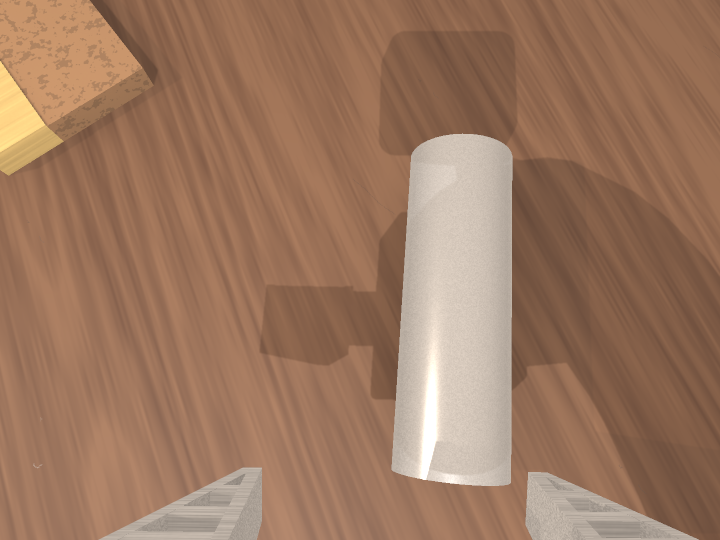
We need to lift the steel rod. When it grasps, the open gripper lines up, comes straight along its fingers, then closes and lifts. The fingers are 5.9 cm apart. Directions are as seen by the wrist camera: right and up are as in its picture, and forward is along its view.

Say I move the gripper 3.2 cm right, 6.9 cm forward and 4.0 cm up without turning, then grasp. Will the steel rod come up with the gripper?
Yes.

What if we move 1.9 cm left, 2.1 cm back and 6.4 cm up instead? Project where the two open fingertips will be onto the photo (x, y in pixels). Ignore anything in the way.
(135, 191) and (463, 198)

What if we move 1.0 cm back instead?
(251, 518) and (544, 522)
